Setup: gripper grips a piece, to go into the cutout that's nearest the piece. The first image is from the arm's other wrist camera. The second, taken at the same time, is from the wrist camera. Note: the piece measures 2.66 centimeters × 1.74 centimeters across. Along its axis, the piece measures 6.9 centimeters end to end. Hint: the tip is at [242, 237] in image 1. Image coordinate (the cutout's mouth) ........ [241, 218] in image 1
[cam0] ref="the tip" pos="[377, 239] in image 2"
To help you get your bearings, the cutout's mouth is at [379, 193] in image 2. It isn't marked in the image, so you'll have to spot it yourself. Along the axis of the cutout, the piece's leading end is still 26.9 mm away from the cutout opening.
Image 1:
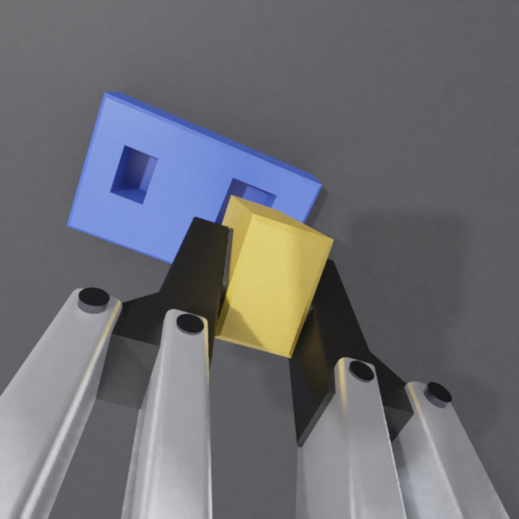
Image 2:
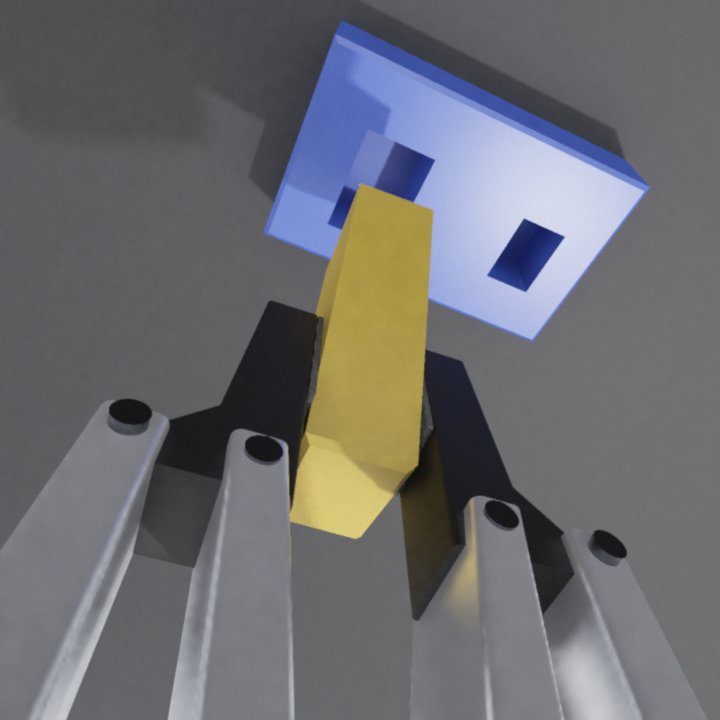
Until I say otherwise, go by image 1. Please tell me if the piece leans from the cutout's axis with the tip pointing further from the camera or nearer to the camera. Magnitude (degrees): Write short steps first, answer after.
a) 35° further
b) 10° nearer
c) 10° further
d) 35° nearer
Tip at [242, 237]
50 mm back along its center line: [261, 269]
If it were straight, that would be at [247, 303]
The difference has a component of 31.7 px nearer to the camera
At about 3.66 px/mm, that's 31.7 / 3.66 = 8.7 mm
Its back end leans asin(8.7 / 50) = 10° that way, so its tip points further from the camera
=> c

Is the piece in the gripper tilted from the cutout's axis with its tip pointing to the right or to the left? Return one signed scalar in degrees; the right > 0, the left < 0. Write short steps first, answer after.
Tip at [242, 237]
50 mm back along its center line: [261, 269]
If it were straight, that would be at [247, 303]
The difference has a component of 16.1 px to the right
At about 4.06 px/mm, that's 16.1 / 4.06 = 4.0 mm
Its back end leans asin(4.0 / 50) = 5° that way, so its tip points to the left
=> -5

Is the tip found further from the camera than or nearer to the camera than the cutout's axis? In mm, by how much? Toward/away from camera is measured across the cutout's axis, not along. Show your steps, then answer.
Image 1: tip at [242, 237], cutout at [241, 218]
Image 2: tip at [377, 239], cutout at [379, 193]
Let g be the gap along the axis, d the offset away from image 1's camera, and s the offset to the right in image 1
s ≈ -0.1 mm
In image 1 it looks 7.1 mm out along the axis: 0.28 g + 0.96 d = 7.1
In image 2 it looks 10.5 mm out along the axis: 0.37 g - 0.93 d + 0.08 s = 10.5
Solving: g = 27.1 mm, d = -0.5 mm
=> nearer, 0.5 mm

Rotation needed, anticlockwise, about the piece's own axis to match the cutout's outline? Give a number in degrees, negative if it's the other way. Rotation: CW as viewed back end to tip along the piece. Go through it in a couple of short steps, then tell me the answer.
Across its tip, its midline runs from [232, 269] to [253, 205]
Matched to the cutout, that would run from [230, 268] to [255, 206]
So it's rolled about 4° anticlockwise
=> -4
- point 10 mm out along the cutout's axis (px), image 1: [242, 225]
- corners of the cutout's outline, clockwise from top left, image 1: [232, 177], [276, 195], [249, 255], [207, 239]
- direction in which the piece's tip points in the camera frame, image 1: [-0.12, -0.20, 0.97]
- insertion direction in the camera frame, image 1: [-0.05, -0.37, 0.93]
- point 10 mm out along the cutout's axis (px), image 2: [378, 208]
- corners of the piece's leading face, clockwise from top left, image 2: [364, 186], [426, 209], [388, 284], [332, 265]
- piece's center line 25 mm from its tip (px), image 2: [365, 310]
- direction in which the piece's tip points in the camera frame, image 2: [0.12, -0.73, 0.67]
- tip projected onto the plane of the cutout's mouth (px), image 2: [379, 195]
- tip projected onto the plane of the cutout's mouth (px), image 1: [241, 216]

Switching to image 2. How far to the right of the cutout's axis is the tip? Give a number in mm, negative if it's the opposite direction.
0.1

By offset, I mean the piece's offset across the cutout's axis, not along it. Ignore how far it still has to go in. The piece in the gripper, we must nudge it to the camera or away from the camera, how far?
To the camera, 0.6 mm.
